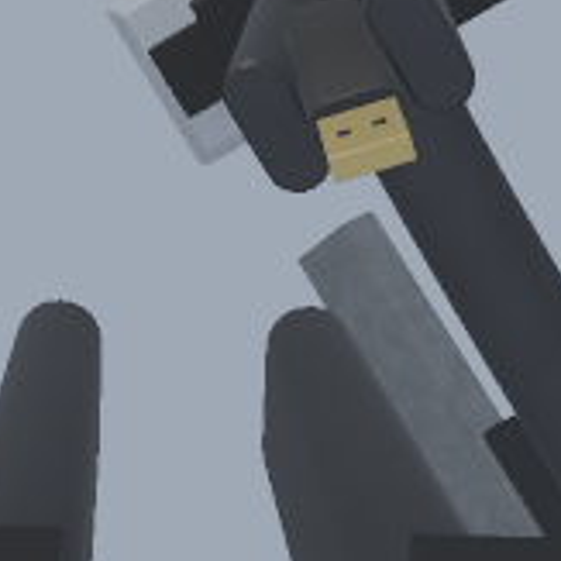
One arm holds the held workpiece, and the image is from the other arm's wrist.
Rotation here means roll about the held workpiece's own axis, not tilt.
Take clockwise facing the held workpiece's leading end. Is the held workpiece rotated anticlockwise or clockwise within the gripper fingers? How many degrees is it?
14° clockwise

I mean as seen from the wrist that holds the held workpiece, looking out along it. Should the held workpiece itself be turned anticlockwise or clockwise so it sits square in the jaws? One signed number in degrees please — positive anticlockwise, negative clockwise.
-14

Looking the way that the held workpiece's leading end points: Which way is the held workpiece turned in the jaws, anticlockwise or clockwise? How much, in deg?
14° anticlockwise
